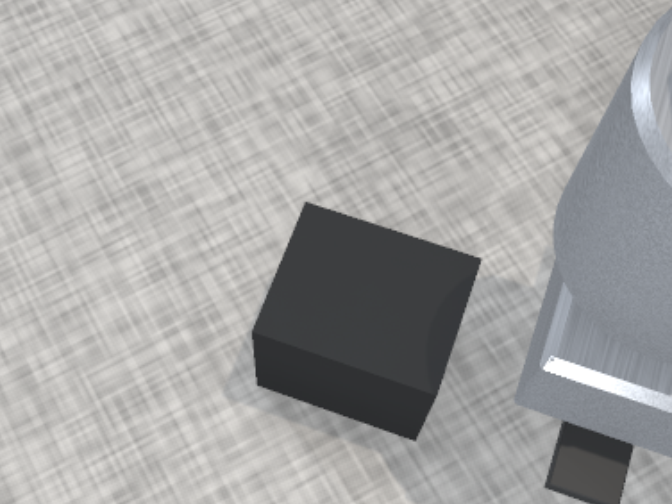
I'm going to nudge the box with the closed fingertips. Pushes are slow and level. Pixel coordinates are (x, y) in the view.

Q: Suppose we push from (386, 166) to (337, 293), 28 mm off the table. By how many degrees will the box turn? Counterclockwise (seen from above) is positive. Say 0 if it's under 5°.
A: 12

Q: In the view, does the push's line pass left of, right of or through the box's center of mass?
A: Left of it

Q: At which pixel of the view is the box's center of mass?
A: (362, 325)

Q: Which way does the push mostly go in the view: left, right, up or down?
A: down
